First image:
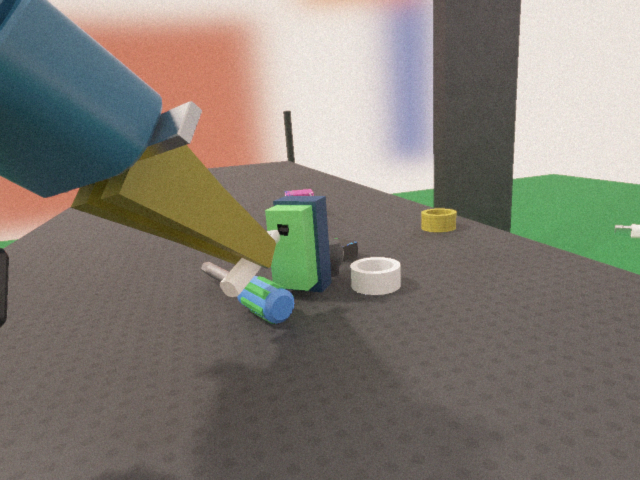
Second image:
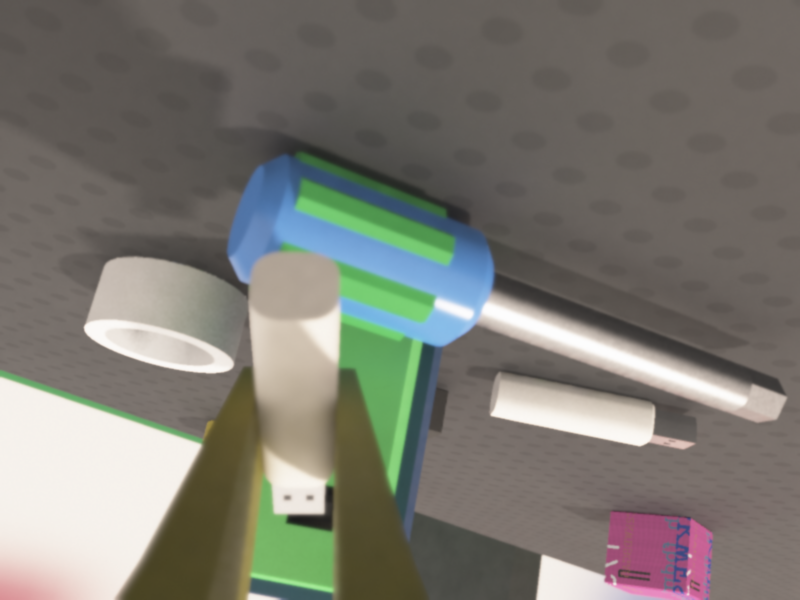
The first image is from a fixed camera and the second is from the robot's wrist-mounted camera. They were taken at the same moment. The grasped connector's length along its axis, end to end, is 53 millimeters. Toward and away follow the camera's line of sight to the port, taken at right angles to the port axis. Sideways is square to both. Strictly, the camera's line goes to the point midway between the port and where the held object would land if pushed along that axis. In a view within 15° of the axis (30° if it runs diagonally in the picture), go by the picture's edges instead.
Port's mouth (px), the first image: (283, 230)
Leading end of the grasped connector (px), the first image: (274, 234)
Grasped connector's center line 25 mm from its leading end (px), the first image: (254, 258)
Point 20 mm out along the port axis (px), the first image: (268, 238)
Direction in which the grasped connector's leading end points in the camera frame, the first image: [0.40, -0.58, 0.71]
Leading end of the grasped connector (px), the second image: (300, 493)
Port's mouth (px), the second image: (313, 505)
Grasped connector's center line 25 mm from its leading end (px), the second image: (298, 411)
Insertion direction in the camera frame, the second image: [0.07, 0.36, 0.93]
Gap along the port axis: 1.2 cm
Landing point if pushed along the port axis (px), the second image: (312, 505)
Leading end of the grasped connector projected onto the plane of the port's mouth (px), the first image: (283, 230)
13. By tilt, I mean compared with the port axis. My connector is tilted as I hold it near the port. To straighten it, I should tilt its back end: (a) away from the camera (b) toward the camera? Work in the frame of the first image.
b
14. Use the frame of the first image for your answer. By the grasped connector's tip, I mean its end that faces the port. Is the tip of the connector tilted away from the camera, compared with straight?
No
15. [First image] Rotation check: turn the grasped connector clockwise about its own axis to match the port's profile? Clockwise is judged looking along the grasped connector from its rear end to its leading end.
Yes
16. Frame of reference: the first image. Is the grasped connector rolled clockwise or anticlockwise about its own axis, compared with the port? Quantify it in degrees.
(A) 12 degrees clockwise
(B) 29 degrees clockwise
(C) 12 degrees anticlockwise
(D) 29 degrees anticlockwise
C
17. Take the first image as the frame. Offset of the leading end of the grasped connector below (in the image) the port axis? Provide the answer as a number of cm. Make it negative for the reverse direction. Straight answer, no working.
0.0
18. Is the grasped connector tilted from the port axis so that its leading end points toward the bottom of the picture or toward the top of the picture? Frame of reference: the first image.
Up
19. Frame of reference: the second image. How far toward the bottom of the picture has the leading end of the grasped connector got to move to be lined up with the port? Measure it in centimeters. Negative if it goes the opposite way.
0.0
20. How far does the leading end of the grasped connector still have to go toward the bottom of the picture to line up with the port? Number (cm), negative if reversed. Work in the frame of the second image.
0.0
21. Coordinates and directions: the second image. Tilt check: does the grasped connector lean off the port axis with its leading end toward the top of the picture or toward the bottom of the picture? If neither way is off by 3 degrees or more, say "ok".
Down
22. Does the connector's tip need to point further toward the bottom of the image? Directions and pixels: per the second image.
No
